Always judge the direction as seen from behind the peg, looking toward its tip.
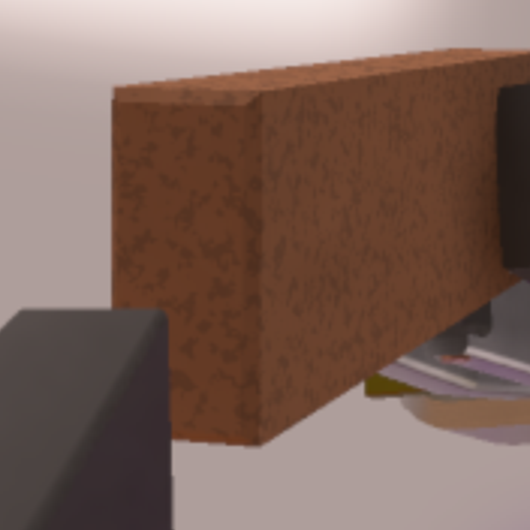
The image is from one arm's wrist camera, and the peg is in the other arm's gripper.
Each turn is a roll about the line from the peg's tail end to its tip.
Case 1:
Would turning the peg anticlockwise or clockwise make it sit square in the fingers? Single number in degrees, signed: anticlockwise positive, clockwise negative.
-9
